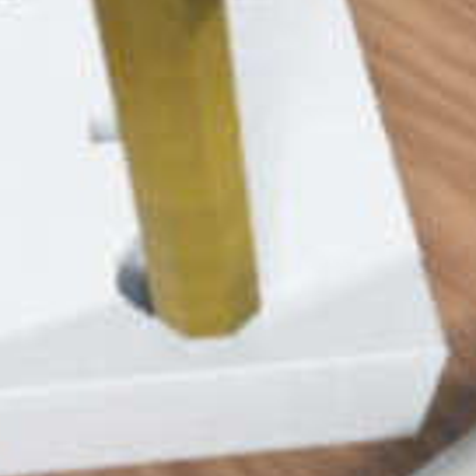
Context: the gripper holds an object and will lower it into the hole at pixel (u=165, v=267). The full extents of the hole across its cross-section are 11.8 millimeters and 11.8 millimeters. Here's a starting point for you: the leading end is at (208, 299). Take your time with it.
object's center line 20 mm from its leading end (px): (186, 160)
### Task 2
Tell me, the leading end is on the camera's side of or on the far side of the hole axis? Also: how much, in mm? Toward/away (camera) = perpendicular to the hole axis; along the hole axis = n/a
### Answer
6 mm to the camera's side
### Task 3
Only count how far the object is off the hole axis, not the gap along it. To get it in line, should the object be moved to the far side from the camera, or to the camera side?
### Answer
To the far side from the camera, 6 mm.
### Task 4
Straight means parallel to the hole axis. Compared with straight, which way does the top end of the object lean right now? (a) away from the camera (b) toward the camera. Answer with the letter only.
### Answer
a
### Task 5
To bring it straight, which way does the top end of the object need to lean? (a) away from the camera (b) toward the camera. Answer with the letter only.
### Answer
b
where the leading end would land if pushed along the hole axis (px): (207, 317)
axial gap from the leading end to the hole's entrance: 4 mm
